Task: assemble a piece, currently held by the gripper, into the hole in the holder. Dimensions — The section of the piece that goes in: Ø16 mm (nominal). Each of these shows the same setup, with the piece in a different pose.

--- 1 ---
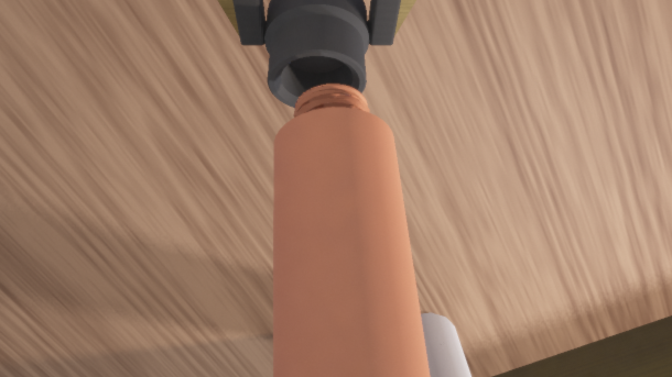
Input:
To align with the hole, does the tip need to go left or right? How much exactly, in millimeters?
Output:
Left, 3 mm
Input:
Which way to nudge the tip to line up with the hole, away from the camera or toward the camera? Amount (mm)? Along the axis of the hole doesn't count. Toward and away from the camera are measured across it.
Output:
Away, 2 mm
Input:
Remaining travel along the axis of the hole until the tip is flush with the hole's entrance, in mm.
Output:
8 mm

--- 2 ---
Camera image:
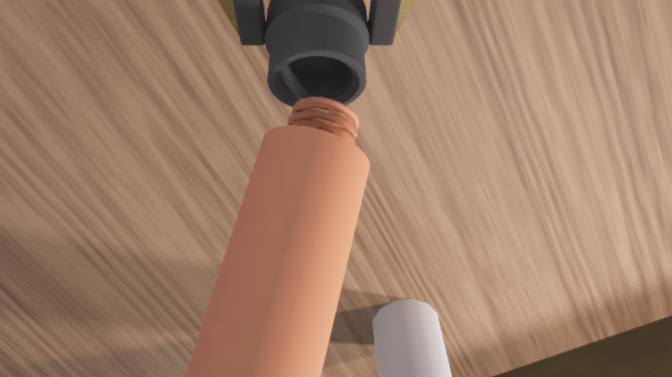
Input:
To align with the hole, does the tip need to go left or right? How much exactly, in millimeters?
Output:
Left, 2 mm
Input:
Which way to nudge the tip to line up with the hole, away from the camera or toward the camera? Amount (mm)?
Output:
Toward, 4 mm
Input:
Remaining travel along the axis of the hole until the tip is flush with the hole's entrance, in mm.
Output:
6 mm

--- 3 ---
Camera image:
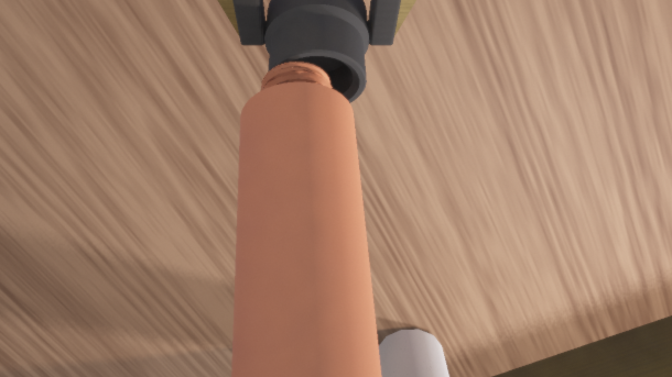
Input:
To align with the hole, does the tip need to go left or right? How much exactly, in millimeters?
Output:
Right, 5 mm
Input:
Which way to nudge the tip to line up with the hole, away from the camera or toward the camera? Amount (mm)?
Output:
Away, 1 mm
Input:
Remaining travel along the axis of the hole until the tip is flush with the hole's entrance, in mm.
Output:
1 mm

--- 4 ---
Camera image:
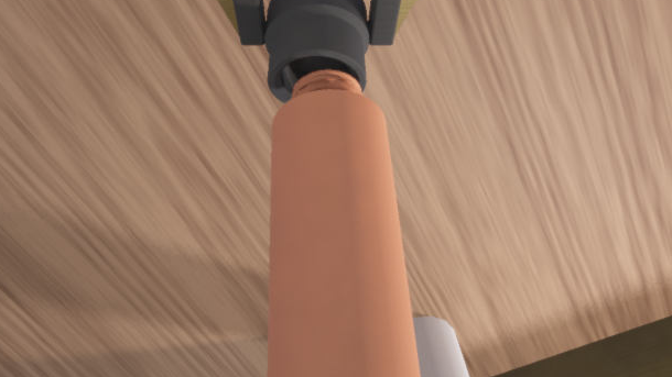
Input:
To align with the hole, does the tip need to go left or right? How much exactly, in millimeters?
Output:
Left, 2 mm
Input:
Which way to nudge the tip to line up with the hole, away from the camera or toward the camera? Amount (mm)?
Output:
0 mm
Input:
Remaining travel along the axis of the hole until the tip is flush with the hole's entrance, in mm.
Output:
3 mm

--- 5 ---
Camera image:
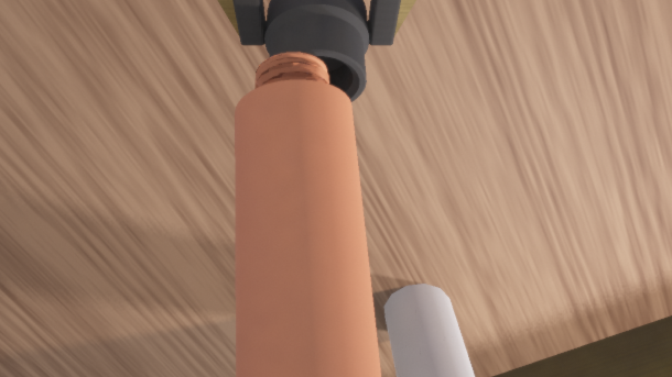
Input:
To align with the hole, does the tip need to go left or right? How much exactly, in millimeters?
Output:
Right, 6 mm
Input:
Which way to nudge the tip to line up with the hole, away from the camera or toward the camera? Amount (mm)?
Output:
Away, 6 mm
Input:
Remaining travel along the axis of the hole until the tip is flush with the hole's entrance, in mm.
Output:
2 mm
